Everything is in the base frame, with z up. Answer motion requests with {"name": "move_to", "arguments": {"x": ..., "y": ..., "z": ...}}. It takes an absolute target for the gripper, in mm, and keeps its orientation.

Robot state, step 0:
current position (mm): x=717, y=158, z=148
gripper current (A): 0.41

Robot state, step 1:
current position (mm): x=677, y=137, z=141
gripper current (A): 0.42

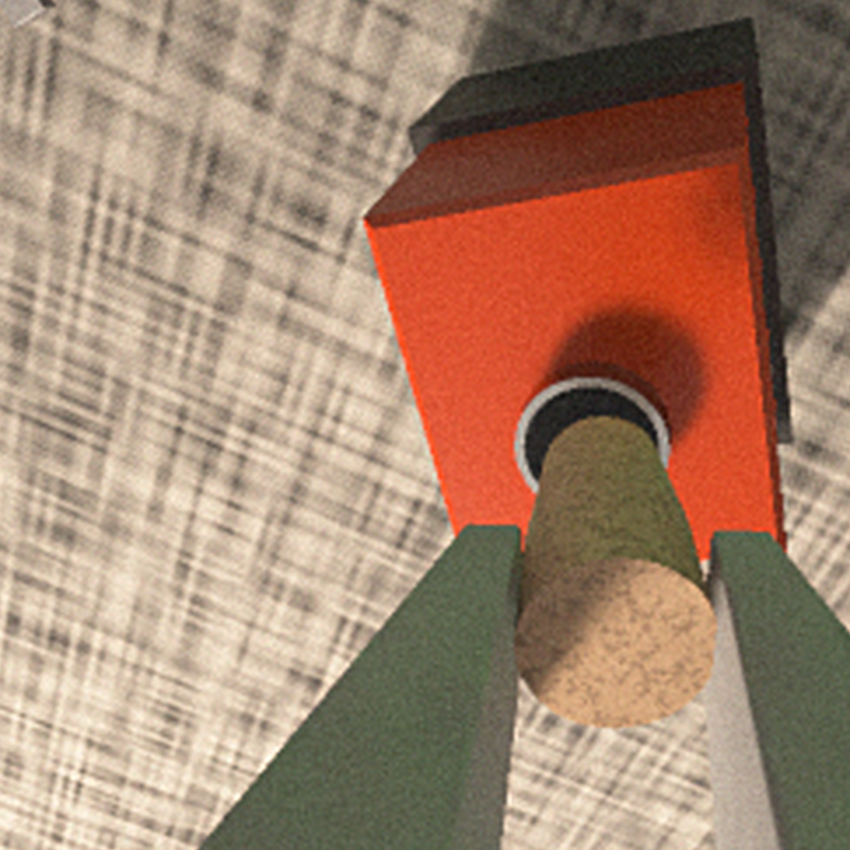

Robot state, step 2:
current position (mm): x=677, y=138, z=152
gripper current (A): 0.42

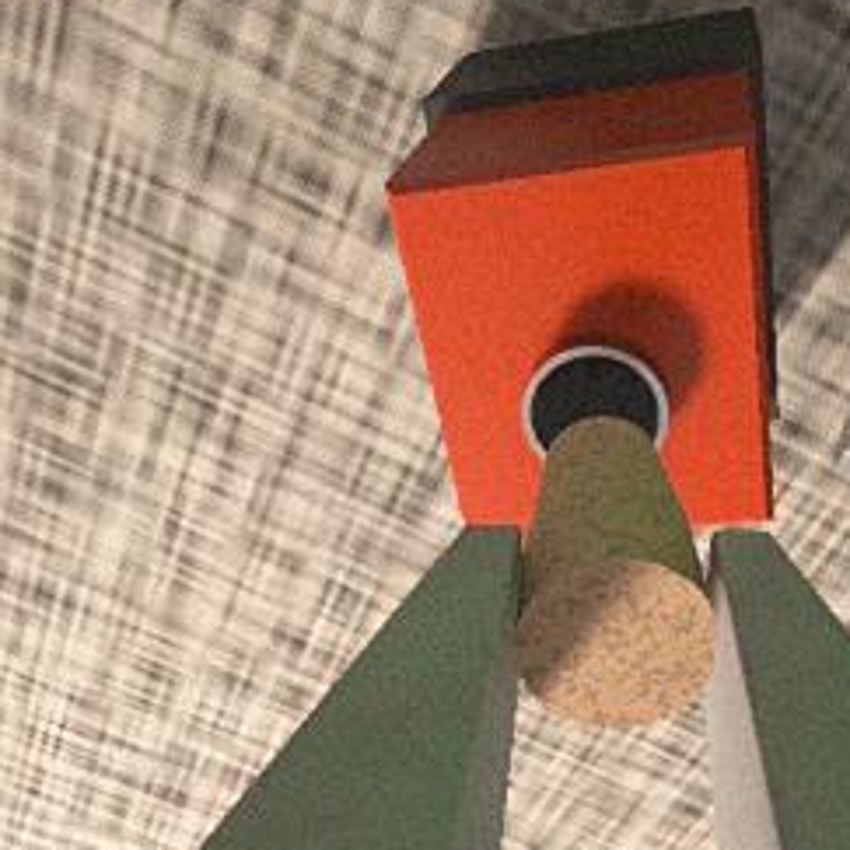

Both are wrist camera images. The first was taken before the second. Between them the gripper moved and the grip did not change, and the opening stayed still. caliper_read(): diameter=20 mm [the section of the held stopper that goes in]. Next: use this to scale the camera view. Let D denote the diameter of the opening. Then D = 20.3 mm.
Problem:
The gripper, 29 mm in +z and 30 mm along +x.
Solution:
{"name": "move_to", "arguments": {"x": 707, "y": 138, "z": 181}}

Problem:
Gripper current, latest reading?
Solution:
0.42 A
